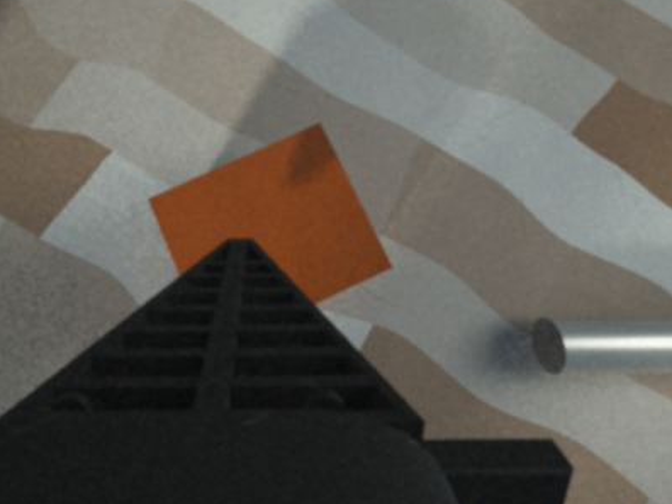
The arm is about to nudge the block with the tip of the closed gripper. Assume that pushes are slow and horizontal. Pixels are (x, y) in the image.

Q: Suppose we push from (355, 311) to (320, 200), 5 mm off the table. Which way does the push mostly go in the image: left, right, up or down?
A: up

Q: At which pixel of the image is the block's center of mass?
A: (268, 239)

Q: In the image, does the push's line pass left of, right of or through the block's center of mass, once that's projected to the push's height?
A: Right of it

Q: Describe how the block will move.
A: It slides, and turns counterclockwise by about 30° (seen from above).
